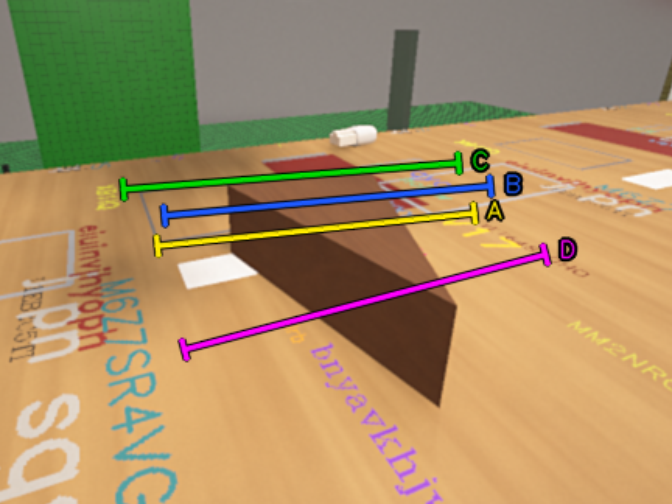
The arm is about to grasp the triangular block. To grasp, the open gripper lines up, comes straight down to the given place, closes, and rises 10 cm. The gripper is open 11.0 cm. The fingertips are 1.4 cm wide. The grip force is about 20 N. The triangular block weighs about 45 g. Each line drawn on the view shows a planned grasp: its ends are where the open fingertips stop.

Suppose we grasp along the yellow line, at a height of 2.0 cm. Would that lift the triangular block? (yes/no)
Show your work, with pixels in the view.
Open fingertips: (157, 245) and (474, 213)
Way in: clear.
The fingers overlap it by 0.9 cm from their tips.
Width at the pads: 4.3 cm
Once gripped, the pads press on it about 20° from head-on.
Weight: about 45 g
Center of mass: (332, 242), 0.1 cm horizontally from the middle of where it's gripped
The pads can hold that.
Answer: yes
